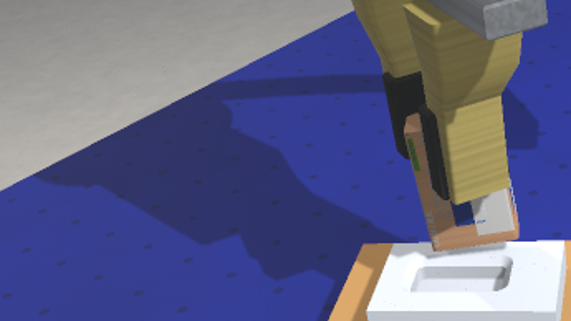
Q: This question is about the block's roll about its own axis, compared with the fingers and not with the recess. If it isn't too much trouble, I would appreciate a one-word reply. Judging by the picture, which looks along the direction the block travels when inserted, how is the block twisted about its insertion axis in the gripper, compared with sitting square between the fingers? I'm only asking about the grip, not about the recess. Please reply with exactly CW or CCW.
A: CW

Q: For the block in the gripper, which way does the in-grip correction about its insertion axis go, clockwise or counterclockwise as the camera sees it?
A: counterclockwise

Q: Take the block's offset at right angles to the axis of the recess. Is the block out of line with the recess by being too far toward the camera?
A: No

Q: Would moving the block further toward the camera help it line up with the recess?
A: Yes

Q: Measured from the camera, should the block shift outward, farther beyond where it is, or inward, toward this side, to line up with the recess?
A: Inward

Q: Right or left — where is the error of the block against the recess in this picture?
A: Right

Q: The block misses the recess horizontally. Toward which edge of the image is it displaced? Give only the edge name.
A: right

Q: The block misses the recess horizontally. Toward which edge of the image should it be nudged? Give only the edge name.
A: left

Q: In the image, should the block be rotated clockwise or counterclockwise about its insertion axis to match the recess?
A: clockwise

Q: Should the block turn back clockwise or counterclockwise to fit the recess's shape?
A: clockwise

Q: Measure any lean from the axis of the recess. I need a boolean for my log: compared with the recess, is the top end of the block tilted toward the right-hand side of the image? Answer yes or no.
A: no

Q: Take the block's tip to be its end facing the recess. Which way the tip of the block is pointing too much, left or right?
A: It points too much to the right.

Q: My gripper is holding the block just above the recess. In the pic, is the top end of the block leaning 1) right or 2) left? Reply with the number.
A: 2
